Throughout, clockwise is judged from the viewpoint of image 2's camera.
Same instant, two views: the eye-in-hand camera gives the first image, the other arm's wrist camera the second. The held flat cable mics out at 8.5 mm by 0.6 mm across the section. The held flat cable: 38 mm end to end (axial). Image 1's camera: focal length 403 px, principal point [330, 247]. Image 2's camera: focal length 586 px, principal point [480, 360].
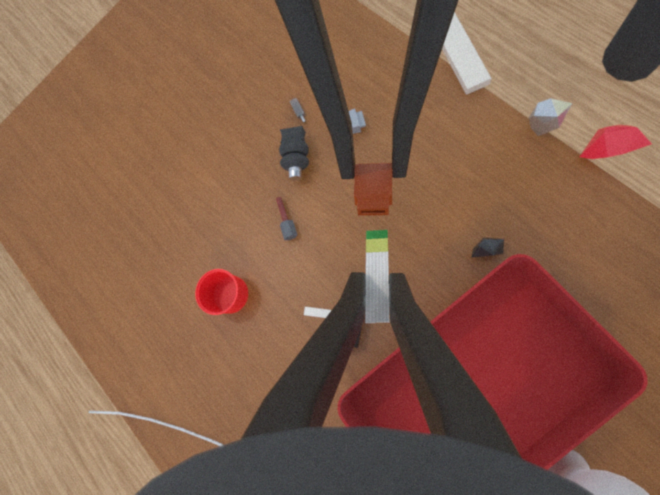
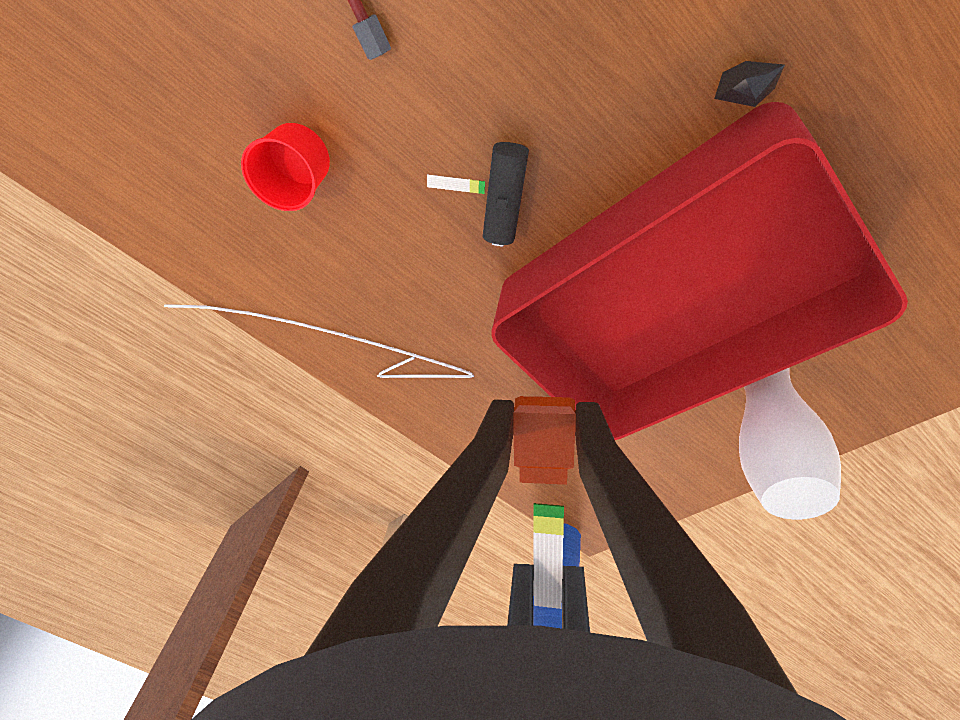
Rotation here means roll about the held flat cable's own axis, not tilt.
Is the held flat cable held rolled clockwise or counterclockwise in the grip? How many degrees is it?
clockwise, 6°
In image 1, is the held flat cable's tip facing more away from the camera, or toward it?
away
